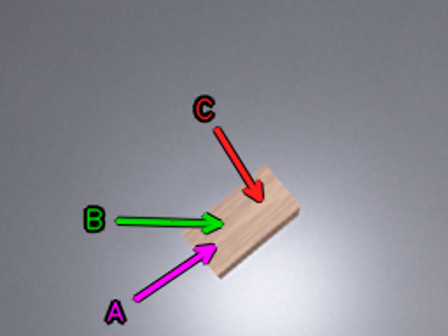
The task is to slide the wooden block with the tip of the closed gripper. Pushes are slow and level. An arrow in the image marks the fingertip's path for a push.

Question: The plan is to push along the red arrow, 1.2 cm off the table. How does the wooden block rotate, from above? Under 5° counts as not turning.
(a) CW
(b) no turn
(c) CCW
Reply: a
